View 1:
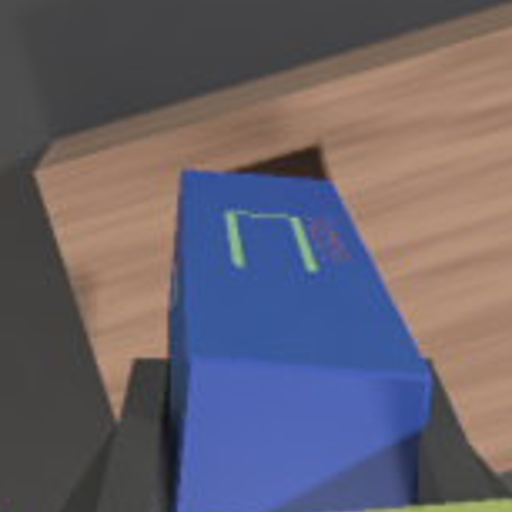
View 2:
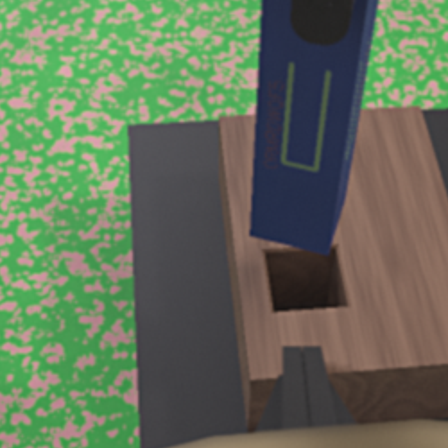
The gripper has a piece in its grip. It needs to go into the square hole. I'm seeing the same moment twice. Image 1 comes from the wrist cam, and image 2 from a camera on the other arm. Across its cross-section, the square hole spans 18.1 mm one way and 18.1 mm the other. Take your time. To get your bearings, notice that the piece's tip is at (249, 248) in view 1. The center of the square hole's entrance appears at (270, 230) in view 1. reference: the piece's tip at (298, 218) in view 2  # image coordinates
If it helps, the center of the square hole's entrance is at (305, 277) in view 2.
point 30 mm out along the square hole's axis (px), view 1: (276, 282)
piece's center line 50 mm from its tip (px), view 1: (273, 368)
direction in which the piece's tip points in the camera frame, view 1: [-0.03, -0.20, 0.98]
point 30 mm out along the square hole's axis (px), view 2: (315, 196)
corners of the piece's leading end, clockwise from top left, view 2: (270, 181), (345, 199), (328, 256), (249, 237)
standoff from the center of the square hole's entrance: 25.5 mm
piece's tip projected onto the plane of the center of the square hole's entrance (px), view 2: (291, 285)
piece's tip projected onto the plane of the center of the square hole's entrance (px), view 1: (247, 207)
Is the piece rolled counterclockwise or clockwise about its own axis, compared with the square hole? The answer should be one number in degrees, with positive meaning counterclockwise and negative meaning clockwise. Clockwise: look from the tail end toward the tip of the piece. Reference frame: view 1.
-22.2
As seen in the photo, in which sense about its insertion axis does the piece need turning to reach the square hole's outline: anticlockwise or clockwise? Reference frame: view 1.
anticlockwise
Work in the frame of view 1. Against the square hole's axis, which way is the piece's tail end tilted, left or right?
right
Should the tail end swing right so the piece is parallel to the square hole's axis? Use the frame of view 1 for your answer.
no
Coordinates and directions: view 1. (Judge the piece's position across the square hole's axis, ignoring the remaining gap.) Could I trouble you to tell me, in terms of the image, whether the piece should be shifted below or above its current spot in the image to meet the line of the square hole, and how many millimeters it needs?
Below, 3.0 mm
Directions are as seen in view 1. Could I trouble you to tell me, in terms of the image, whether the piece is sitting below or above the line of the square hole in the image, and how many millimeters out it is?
Above, 3.0 mm
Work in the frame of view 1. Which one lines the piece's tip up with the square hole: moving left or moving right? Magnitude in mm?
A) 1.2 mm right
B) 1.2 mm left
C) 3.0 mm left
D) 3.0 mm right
D
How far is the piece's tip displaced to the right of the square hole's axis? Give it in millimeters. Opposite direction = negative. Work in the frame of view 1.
-3.0
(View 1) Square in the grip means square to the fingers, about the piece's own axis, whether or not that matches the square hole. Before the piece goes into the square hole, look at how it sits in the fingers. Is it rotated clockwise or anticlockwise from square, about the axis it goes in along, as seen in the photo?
It's rotated clockwise from square.
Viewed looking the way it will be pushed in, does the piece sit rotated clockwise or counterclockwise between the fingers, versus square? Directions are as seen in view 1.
clockwise
